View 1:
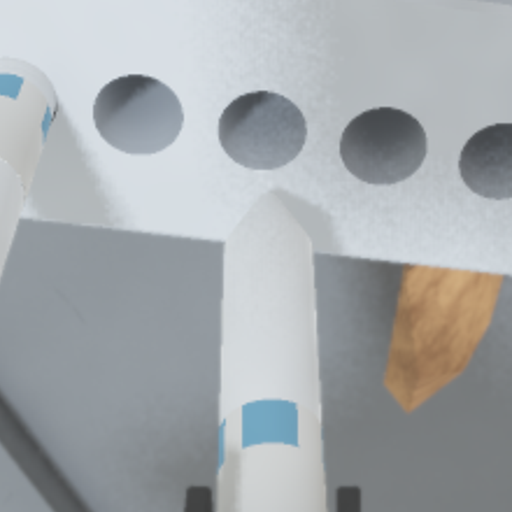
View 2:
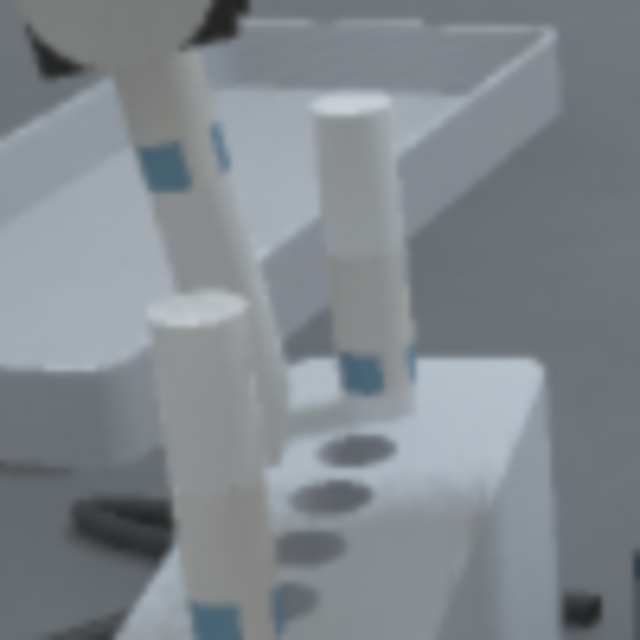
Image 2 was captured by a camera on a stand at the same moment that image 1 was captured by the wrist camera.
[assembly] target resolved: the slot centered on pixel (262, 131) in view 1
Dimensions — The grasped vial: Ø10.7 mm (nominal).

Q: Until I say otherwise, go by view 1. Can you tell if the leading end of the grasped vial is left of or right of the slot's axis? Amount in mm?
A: 0.9 mm right
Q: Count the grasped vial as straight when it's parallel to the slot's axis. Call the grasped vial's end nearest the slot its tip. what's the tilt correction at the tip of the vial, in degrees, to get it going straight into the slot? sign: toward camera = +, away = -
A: -9°
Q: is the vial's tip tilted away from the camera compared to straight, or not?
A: no
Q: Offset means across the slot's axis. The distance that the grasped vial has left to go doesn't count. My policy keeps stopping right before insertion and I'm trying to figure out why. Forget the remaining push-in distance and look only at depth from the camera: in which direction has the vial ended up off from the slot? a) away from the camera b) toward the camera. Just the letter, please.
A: a
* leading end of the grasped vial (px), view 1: (267, 200)
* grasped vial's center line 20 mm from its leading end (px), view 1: (269, 310)
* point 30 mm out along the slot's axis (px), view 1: (258, 258)
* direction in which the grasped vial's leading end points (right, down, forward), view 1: [-0.06, -0.65, 0.76]
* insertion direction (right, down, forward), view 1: [-0.05, -0.52, 0.85]
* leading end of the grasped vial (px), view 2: (272, 463)
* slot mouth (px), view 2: (330, 498)
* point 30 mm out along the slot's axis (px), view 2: (307, 274)
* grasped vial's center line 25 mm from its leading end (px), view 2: (218, 281)
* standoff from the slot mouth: 5.4 mm
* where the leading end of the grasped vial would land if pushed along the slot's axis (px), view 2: (276, 502)
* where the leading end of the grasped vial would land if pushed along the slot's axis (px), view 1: (268, 179)
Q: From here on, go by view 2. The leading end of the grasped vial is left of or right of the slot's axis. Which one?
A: left
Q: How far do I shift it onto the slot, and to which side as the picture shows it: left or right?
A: 7.1 mm to the right
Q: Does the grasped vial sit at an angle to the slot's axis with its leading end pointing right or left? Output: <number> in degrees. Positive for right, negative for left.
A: 9
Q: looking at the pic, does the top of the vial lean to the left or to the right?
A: left
